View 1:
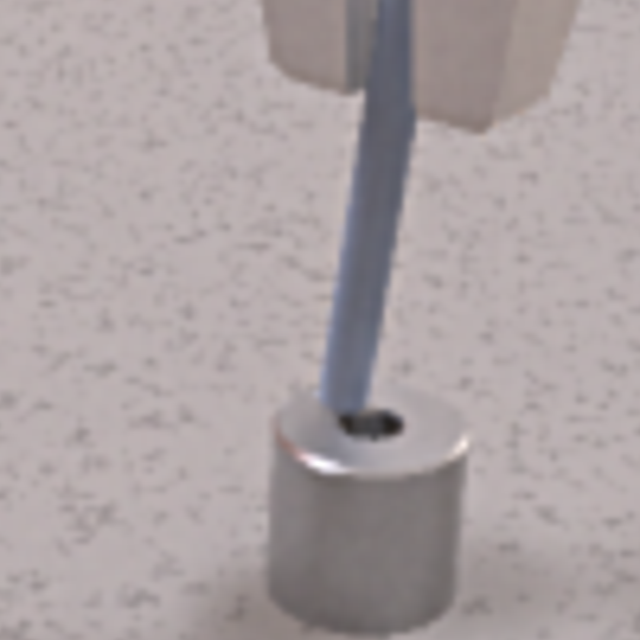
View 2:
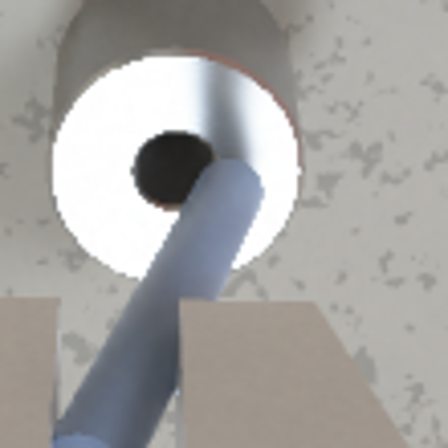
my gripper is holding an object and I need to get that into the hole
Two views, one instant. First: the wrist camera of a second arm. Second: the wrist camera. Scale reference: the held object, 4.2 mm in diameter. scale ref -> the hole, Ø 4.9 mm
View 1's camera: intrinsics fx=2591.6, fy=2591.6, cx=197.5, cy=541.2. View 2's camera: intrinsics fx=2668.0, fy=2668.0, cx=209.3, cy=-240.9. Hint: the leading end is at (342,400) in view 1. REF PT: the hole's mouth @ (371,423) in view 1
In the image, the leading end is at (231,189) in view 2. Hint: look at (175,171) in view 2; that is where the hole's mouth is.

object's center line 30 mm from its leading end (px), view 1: (394,87)
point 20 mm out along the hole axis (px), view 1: (386,192)
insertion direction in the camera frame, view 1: [-0.02, 0.86, 0.52]
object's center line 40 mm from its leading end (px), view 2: (104,434)
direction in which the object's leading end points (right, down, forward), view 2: [0.16, -0.13, 0.98]
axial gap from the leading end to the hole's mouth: 0.5 mm
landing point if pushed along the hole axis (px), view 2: (231,186)
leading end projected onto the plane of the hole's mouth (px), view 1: (342,406)
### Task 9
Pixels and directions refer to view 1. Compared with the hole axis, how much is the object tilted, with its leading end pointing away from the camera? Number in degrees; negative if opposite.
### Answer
12
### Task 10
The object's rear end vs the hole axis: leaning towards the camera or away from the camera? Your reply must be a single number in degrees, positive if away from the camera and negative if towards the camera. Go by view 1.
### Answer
-12
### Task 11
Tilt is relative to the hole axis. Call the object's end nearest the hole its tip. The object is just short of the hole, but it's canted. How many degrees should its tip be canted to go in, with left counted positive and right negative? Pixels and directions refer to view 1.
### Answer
-5°
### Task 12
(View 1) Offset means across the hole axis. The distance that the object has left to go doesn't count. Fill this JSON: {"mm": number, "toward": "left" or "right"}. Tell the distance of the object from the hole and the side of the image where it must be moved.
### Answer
{"mm": 2.4, "toward": "right"}
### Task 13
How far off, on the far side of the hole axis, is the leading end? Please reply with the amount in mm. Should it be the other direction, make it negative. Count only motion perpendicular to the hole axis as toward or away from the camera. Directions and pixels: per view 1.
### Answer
2.7
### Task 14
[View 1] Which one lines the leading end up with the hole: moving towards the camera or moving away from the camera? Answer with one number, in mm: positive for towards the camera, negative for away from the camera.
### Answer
2.7
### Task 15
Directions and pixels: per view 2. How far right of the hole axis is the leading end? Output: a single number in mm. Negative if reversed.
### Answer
3.4
